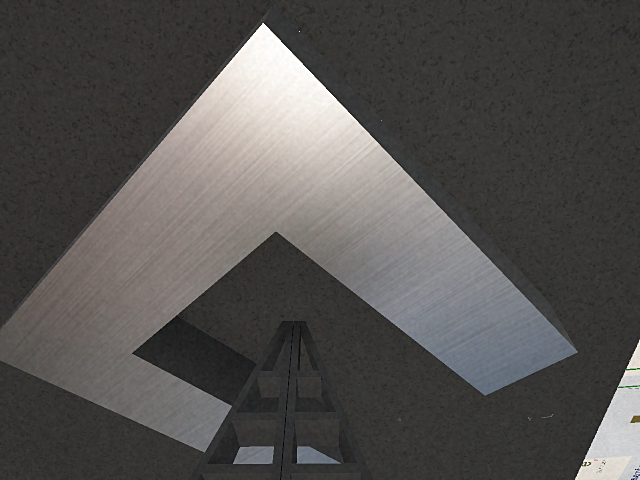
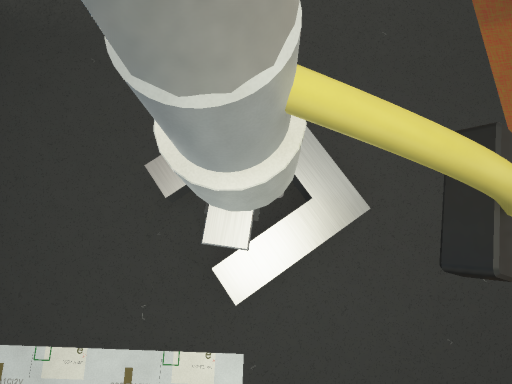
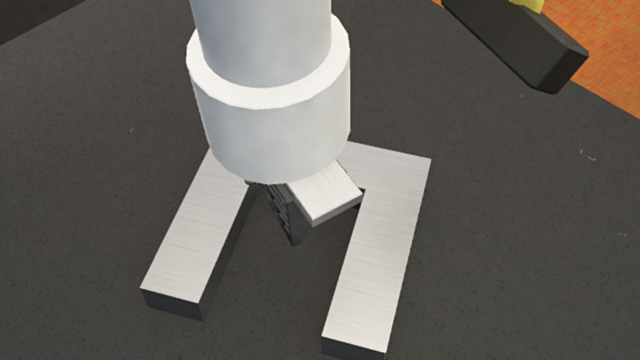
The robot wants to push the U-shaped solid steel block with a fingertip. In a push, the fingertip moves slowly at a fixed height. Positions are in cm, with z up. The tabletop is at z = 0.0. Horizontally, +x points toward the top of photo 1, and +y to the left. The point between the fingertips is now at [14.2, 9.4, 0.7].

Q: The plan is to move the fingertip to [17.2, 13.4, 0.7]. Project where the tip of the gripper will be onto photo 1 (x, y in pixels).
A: [140, 245]

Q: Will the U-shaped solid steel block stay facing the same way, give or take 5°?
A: Yes

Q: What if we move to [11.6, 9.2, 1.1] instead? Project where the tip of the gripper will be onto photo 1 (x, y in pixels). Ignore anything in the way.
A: [301, 387]
